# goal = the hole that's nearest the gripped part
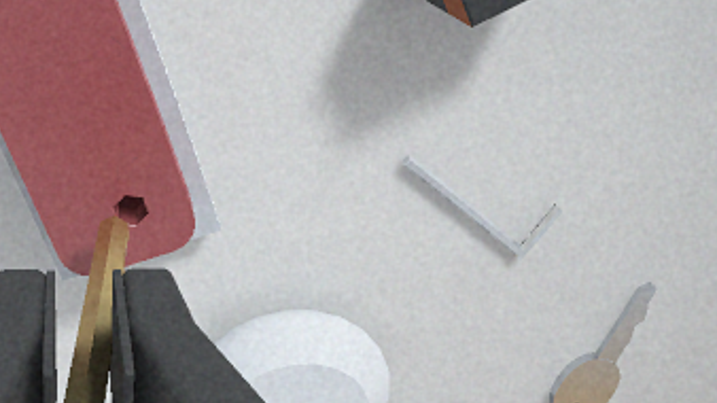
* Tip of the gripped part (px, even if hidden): [114, 228]
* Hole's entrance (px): [131, 211]
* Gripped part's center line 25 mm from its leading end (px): [103, 295]
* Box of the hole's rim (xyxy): [114, 196, 147, 225]
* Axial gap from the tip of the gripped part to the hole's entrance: 0.0072 m
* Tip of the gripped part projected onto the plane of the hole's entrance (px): [114, 213]
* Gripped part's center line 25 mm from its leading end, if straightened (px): [115, 292]
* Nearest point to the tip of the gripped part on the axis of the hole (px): [131, 226]
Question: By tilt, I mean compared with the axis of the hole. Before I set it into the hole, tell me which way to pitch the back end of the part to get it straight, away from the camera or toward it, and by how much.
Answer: Toward the camera by 2°
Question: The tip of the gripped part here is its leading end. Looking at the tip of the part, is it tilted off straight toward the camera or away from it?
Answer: Toward
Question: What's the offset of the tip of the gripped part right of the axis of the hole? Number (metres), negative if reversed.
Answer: -0.0037
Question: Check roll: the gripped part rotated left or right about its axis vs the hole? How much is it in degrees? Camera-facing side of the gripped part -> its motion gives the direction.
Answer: 21° right
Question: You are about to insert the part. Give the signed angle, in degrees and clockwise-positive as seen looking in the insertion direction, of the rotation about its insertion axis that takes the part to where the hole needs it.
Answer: -21°
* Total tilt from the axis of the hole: 6°
